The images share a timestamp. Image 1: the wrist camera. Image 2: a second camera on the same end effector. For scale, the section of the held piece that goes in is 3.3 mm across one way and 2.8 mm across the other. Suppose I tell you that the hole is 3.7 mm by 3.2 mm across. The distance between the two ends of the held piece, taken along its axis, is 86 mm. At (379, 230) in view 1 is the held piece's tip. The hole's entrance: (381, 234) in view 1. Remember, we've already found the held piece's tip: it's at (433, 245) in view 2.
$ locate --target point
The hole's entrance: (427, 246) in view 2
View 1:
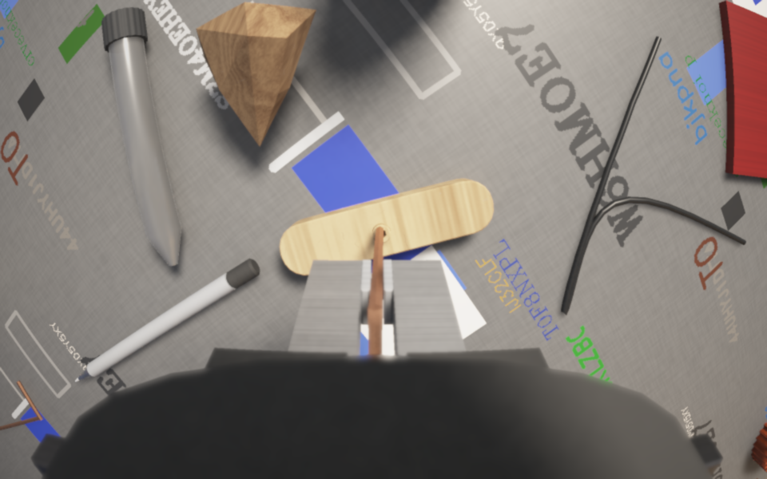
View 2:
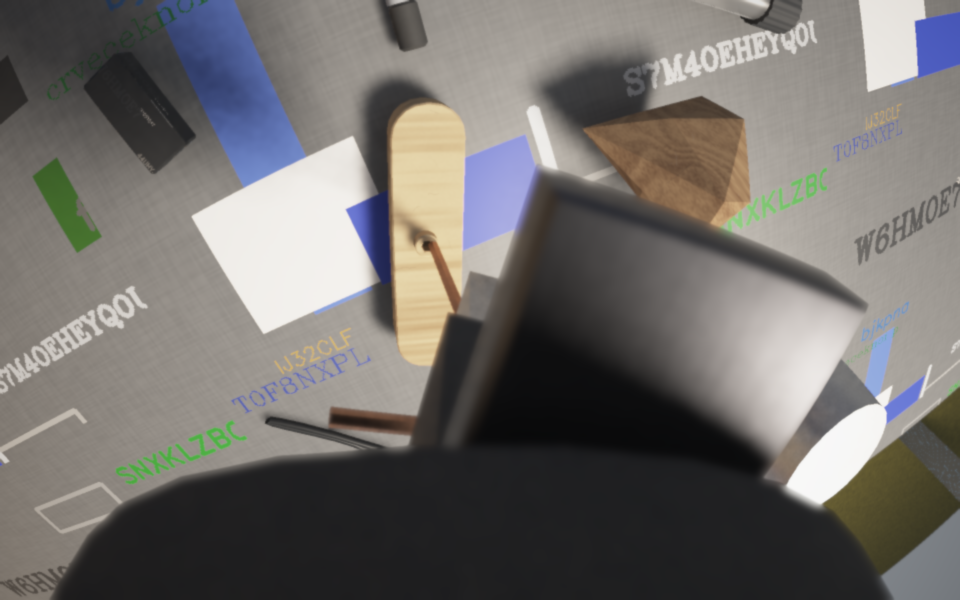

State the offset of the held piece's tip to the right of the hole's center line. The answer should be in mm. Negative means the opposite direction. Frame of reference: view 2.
2

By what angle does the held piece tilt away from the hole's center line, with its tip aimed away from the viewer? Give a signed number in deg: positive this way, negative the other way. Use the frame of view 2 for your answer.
0.9

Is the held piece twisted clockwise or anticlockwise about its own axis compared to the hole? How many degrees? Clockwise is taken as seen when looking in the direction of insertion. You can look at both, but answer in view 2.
clockwise, 14.7°

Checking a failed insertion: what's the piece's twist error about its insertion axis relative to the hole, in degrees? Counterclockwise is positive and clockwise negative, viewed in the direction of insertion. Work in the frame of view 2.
-14.7°
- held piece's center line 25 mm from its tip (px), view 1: (379, 244)
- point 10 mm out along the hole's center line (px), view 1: (381, 239)
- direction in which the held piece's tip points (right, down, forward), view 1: [0.02, -0.24, 0.97]
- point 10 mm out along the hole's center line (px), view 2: (431, 259)
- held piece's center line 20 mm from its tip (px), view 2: (444, 272)
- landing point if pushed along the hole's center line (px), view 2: (433, 245)
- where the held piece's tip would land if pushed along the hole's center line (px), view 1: (379, 229)

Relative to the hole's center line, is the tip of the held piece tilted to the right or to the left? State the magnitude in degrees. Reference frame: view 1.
right, 1.0°
